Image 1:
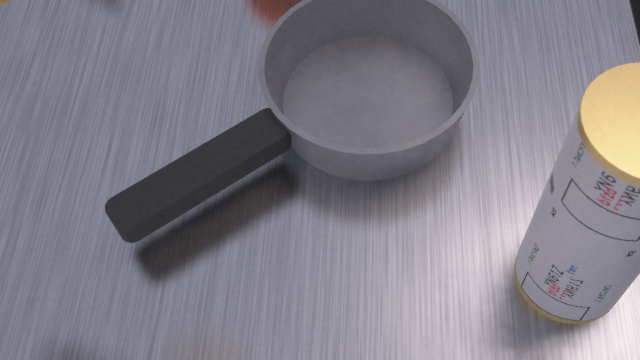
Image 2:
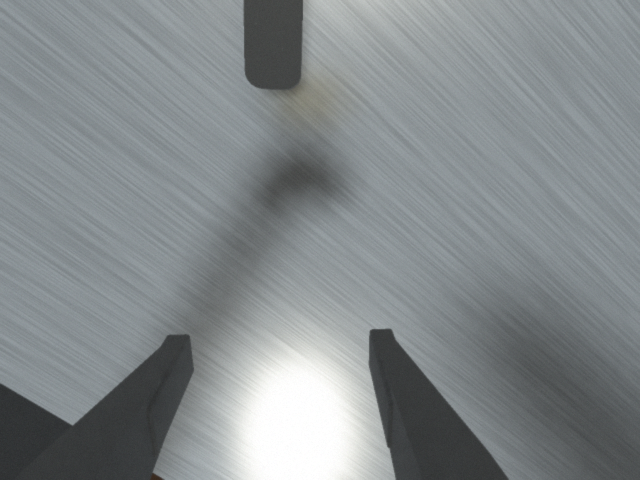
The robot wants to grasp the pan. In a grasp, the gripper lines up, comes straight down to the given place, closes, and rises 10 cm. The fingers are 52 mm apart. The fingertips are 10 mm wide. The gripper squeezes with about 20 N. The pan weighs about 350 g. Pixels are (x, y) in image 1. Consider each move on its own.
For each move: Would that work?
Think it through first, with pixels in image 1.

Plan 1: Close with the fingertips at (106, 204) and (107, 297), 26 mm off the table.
Way in: clear.
The fingers overlap it by 8 mm from their tips.
They only catch its edge, so the first finger pushes it aside.
Answer: No

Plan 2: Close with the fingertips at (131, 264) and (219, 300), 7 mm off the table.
Way in: a finger hits the pan at (119, 229).
Answer: No
